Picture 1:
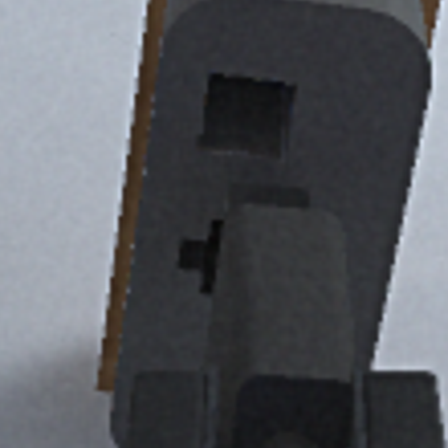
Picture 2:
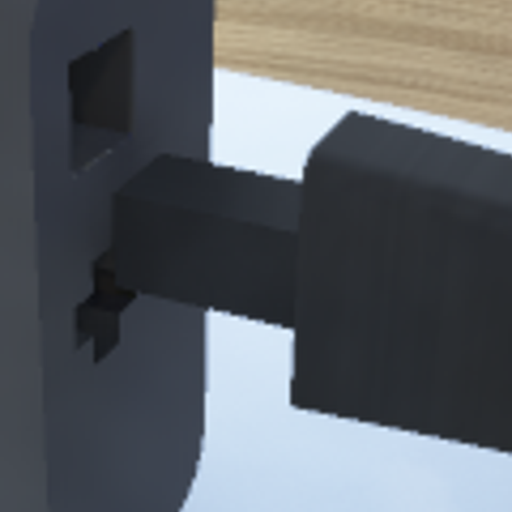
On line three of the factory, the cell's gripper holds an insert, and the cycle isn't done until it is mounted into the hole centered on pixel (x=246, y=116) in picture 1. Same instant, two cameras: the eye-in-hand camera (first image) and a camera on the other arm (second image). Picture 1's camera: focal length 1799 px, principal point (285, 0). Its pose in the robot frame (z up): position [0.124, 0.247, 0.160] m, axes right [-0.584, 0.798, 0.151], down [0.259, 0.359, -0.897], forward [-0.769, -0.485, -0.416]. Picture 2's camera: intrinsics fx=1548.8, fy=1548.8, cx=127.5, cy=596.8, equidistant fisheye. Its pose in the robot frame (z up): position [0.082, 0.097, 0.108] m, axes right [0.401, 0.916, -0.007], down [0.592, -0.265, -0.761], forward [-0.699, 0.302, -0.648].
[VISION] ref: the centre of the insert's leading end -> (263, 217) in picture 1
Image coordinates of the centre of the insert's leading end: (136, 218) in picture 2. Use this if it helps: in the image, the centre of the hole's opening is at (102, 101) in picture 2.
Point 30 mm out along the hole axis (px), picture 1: (242, 256)
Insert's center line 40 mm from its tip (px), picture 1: (282, 428)
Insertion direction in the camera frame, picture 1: [-0.01, -0.42, 0.91]
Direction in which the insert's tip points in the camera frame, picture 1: [-0.06, -0.43, 0.90]
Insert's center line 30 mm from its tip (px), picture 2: (452, 291)
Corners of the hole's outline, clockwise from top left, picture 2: (70, 64), (132, 28), (132, 134), (73, 176)
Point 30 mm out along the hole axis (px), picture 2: (433, 176)
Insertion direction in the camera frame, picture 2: [-0.87, -0.32, 0.38]
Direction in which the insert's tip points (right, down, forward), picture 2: [-0.89, -0.29, 0.35]
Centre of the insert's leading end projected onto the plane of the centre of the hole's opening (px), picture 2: (126, 216)
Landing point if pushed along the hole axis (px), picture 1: (263, 212)
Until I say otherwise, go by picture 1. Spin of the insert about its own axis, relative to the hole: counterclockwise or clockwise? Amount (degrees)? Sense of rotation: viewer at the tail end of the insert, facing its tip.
Counterclockwise, 0.8 degrees
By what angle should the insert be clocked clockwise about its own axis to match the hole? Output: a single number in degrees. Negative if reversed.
+0.8
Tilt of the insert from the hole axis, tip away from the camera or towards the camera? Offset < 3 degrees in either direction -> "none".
none
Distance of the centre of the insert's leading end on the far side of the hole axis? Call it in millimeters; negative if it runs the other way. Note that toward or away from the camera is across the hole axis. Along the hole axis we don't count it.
+13.2
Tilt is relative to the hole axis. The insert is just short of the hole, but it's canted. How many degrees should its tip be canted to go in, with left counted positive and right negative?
-3.1°
